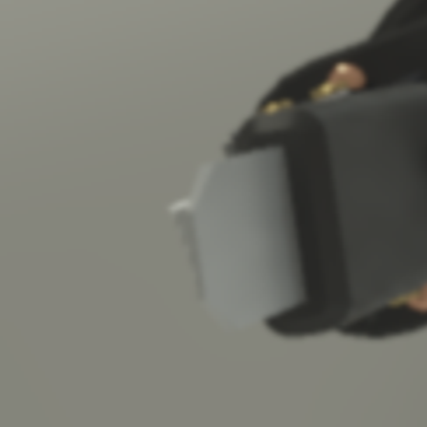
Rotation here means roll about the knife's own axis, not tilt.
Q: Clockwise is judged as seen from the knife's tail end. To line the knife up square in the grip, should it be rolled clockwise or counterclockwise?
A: clockwise

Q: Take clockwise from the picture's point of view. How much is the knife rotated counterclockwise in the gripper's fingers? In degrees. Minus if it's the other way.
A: -11.7
